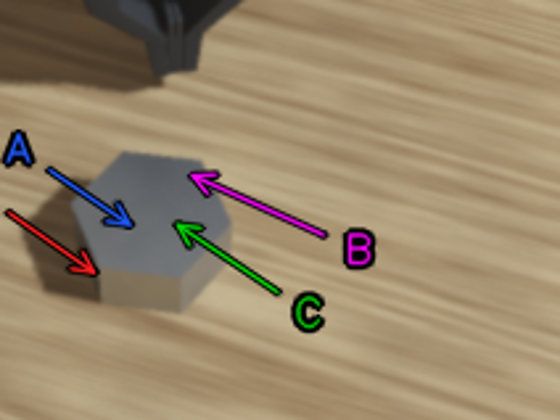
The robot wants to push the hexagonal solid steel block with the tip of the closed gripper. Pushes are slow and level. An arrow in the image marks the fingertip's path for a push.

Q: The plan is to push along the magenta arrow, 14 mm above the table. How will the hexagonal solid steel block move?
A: It slides, and turns counterclockwise by about 20° (seen from above).
